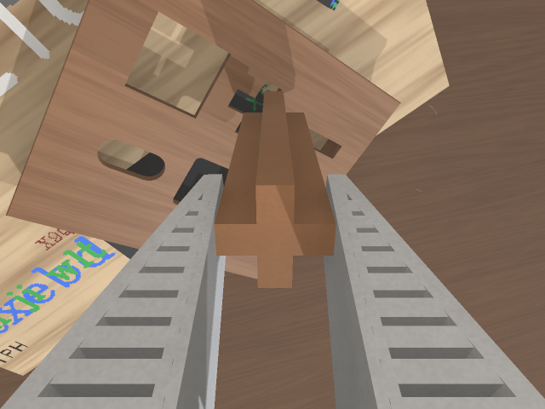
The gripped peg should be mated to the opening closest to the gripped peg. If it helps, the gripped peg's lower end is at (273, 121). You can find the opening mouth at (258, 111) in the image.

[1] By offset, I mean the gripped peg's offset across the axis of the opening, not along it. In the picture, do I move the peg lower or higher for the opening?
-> Move it higher in the picture.

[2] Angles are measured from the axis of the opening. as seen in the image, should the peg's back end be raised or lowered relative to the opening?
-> it should be lowered.

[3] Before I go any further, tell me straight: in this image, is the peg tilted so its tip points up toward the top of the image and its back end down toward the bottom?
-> No

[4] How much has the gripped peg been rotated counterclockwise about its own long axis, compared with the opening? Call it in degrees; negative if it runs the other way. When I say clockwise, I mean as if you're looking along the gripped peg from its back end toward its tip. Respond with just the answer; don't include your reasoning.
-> 32

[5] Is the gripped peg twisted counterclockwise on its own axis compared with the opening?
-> Yes
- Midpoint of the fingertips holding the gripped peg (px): (274, 200)
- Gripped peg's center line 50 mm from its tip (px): (274, 169)
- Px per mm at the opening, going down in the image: 2.4
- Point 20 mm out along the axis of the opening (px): (272, 133)
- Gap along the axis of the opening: 8.6 mm
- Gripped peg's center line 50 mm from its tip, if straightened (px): (323, 192)
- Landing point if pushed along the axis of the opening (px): (267, 112)
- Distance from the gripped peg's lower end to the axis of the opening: 4.2 mm
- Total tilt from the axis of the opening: 19 deg
